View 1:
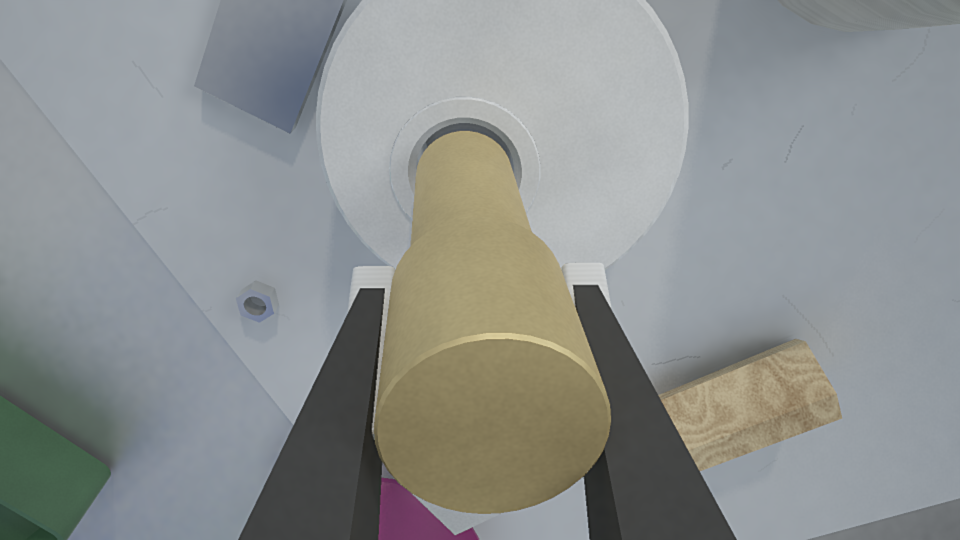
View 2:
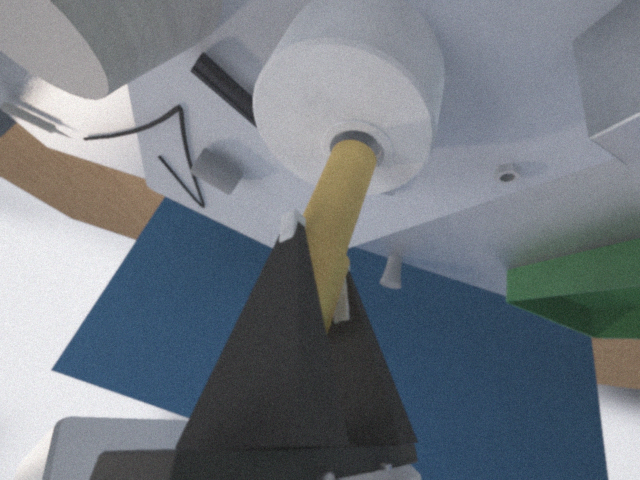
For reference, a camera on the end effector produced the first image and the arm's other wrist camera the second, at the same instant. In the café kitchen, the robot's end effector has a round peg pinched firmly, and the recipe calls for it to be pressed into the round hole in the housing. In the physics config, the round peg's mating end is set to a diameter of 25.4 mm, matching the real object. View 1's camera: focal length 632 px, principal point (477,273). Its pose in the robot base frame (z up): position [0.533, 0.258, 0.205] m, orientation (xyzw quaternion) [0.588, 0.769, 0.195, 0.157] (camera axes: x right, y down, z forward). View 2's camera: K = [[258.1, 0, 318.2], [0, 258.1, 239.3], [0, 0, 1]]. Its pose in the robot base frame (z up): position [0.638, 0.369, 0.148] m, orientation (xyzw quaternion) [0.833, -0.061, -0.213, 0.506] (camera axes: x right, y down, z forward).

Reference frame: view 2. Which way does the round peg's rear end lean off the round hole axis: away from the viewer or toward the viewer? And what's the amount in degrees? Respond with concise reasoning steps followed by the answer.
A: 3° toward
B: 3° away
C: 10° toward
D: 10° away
Leading end at (353,159)
50 mm back along its center line: (324,233)
If it were straight, that would be at (328,237)
The difference has a component of 2.3 px toward the viewer
At about 0.89 px/mm, that's 2.3 / 0.89 = 2.6 mm
Its rear end leans asin(2.6 / 50) = 3° that way, so its leading end points away from the viewer
So: A
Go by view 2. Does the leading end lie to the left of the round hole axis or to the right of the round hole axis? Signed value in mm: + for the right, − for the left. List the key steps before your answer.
Leading end at (353,159), round hole at (356,152)
Gap along the axis ≈ 4.7 mm
Pushed straight in, it lands at (355,152)
Its miss has a component of 0.7 px to the left
Scale that way ≈ 1.79 px/mm
Offset = 0.7 / 1.79 = 0.4 mm
So: -0.4
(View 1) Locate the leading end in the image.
(464,178)
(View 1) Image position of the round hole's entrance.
(464,174)
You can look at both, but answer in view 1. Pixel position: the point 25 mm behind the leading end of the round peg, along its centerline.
(468,216)
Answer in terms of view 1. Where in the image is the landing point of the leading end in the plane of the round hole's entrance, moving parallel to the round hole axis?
(464,172)
